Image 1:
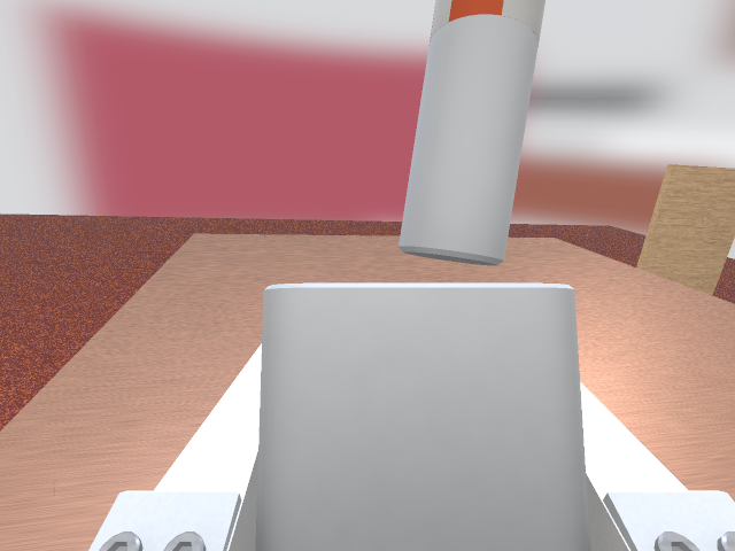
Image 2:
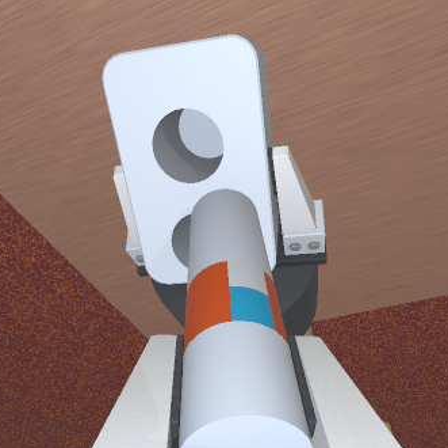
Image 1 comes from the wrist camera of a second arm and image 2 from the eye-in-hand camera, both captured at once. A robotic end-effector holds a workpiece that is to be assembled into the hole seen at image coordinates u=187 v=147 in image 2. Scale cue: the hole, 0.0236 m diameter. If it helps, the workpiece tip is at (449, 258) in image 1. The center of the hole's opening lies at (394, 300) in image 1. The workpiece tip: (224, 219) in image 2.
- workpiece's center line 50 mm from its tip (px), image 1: (485, 22)
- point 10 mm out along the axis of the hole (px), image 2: (181, 153)
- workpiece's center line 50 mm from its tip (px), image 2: (232, 313)
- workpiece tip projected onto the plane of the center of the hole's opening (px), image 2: (227, 212)
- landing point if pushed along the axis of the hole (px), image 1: (449, 294)

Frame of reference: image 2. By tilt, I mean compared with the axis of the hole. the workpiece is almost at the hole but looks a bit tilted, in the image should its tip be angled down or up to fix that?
its tip should be angled down.

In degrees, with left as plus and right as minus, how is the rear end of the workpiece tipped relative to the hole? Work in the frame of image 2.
-10°

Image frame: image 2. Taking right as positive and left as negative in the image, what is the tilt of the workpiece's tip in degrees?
-10°

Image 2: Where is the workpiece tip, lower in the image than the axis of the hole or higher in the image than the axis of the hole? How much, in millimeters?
lower, 21.2 mm

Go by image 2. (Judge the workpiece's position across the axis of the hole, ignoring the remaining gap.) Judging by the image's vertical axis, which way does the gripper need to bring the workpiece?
Up

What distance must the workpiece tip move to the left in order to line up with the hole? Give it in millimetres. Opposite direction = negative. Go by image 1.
12.9

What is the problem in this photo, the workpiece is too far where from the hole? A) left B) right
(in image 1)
B

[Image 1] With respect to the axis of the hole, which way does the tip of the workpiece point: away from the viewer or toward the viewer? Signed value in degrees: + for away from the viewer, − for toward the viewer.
7

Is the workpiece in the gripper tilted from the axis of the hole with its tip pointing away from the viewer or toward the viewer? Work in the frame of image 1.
away
